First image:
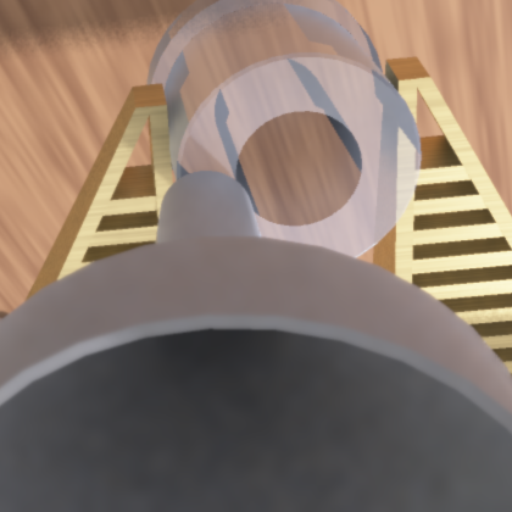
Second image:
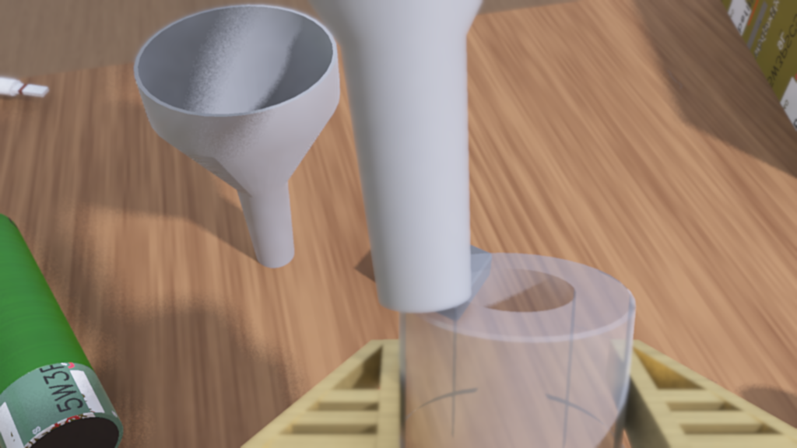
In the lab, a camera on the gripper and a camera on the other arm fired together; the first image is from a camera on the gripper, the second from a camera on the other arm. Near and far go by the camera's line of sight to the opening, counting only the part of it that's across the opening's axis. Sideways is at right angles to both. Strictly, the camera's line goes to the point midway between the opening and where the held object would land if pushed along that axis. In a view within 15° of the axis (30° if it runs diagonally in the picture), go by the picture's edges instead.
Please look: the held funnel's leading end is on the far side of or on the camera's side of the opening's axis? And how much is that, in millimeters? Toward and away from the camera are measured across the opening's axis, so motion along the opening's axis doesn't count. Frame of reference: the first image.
Far side, 0.8 mm
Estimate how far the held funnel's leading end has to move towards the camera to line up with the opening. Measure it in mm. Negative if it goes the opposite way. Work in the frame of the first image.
+0.8
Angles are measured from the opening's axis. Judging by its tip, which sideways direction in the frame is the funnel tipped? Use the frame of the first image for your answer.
Right
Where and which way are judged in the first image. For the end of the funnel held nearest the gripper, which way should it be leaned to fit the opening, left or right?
right
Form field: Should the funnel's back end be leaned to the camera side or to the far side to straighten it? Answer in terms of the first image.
The back end should be leaned 4° to the far side.
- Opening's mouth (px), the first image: [298, 169]
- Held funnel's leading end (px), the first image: [206, 213]
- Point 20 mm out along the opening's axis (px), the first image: [340, 256]
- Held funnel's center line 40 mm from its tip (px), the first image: [220, 418]
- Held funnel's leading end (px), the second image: [424, 295]
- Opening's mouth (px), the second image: [514, 288]
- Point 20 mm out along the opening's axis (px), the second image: [522, 111]
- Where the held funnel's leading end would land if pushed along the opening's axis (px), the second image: [424, 301]
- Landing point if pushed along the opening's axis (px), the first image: [205, 210]
